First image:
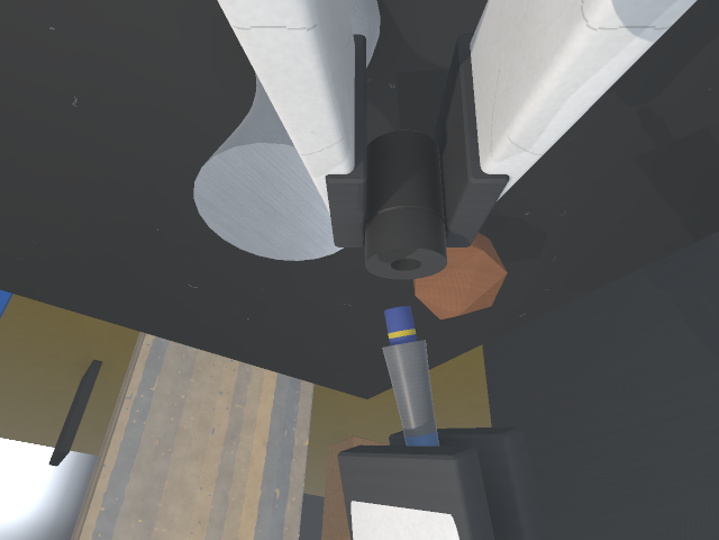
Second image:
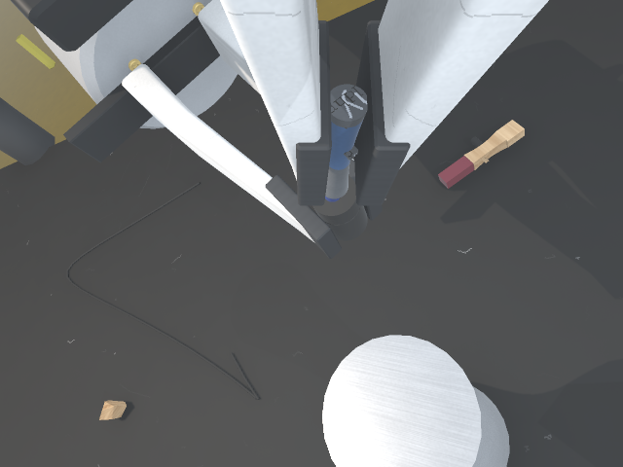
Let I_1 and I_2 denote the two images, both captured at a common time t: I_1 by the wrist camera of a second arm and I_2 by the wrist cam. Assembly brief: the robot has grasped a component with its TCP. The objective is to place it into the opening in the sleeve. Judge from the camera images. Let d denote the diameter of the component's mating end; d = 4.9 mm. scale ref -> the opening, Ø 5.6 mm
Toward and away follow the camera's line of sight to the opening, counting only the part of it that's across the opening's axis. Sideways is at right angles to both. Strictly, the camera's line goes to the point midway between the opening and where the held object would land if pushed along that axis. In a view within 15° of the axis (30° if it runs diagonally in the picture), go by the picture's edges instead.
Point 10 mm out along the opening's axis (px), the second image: (326, 178)
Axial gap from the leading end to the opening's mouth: 7.0 mm
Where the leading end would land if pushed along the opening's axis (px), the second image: (337, 203)
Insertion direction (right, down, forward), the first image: [0.00, -0.93, 0.38]
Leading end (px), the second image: (332, 194)
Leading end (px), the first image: (397, 308)
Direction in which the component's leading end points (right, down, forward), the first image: [-0.17, -0.97, 0.17]
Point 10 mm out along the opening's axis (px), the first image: (408, 318)
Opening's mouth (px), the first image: (405, 264)
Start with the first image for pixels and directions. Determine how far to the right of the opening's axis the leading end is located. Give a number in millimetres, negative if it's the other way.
-1.8
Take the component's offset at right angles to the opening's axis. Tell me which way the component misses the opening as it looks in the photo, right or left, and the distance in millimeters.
Left, 1.8 millimeters
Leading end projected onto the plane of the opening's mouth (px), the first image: (396, 272)
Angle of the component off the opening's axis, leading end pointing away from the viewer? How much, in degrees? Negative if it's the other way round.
-13
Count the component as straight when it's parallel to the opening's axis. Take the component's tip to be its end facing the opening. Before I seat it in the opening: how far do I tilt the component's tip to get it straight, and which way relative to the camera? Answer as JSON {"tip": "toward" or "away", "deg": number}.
{"tip": "away", "deg": 13}
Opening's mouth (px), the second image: (333, 193)
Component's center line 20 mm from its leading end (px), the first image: (418, 421)
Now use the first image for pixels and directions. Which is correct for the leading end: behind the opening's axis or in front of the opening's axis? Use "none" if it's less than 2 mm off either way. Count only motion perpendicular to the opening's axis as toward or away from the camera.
Behind
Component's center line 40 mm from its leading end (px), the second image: (345, 116)
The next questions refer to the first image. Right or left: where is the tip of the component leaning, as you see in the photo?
left
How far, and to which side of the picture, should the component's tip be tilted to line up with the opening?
9° to the right
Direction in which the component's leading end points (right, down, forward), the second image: [-0.02, 0.29, 0.96]
